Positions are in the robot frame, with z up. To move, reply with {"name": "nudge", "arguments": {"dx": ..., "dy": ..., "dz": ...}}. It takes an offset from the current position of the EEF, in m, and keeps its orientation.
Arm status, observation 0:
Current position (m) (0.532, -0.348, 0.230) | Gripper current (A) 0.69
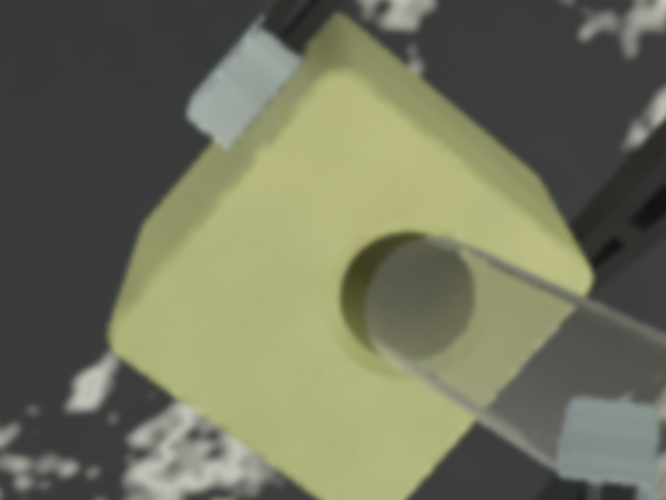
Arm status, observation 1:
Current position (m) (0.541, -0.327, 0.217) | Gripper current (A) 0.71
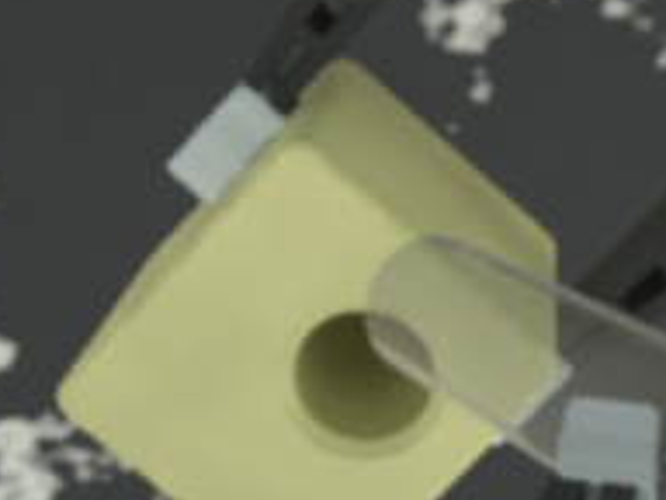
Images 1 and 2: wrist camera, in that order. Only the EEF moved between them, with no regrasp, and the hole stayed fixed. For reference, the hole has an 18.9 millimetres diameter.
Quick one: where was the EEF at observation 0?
(0.532, -0.348, 0.230)
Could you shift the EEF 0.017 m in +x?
{"name": "nudge", "arguments": {"dx": 0.017, "dy": 0.000, "dz": 0.000}}
